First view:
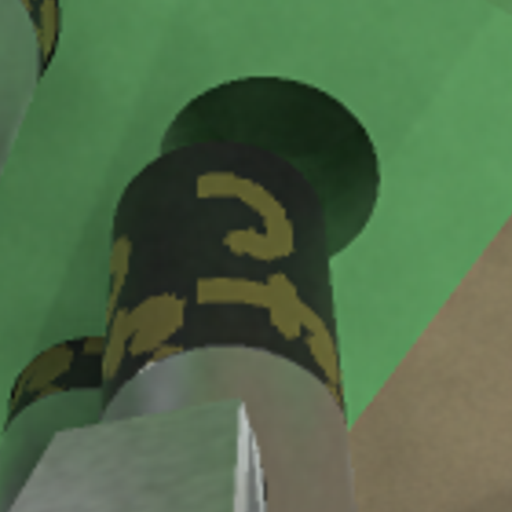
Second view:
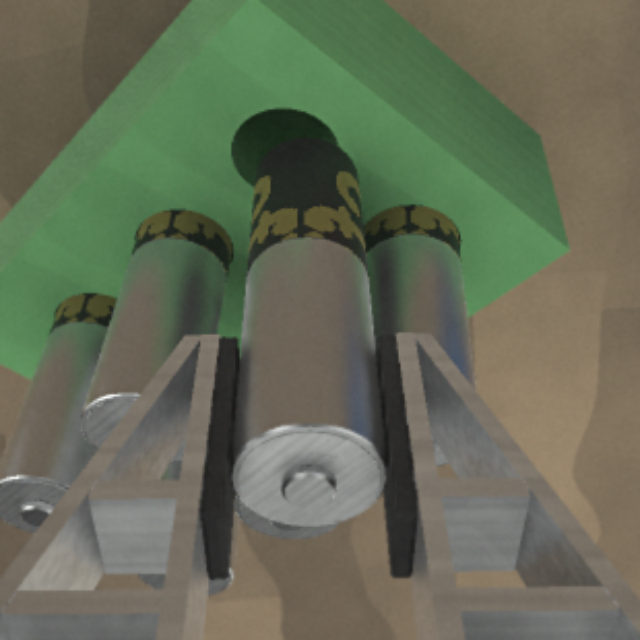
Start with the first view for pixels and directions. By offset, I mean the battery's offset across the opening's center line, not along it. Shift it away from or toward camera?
Toward
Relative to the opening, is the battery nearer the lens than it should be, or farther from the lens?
Farther
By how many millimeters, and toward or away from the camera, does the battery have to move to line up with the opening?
4.0 mm toward the camera.
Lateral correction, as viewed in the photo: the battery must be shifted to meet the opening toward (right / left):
Right
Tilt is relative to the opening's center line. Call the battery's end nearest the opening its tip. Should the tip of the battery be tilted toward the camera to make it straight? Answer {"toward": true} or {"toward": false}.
{"toward": false}
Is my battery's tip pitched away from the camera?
No.
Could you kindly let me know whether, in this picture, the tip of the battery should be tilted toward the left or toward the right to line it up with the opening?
The tip should be tilted toward the right.
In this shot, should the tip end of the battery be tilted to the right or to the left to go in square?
It should be tilted to the right.
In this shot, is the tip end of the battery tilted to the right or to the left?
It's tilted to the left.
